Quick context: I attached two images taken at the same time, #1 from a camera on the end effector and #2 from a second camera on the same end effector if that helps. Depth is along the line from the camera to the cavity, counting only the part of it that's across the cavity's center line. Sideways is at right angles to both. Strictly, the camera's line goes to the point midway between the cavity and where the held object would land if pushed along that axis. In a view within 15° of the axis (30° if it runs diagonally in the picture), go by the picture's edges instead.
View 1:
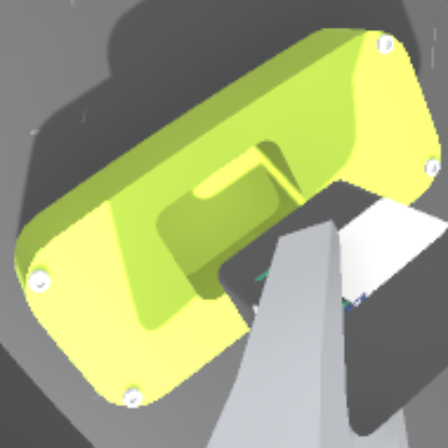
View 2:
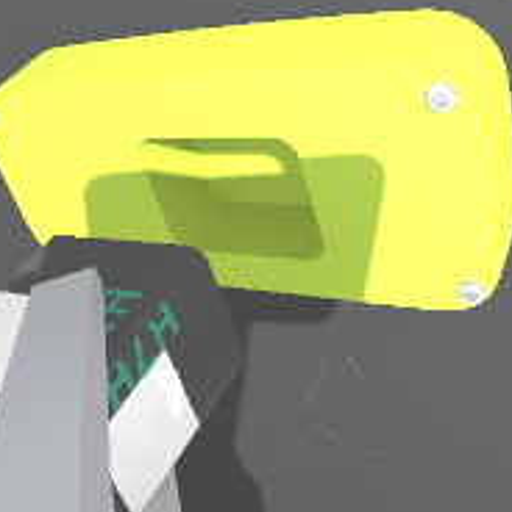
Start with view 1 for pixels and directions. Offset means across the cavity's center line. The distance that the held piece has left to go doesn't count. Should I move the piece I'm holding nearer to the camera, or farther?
I should move it nearer.
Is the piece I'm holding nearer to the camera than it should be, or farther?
It's farther than it should be.
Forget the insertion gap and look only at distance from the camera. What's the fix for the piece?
Move it toward the camera.
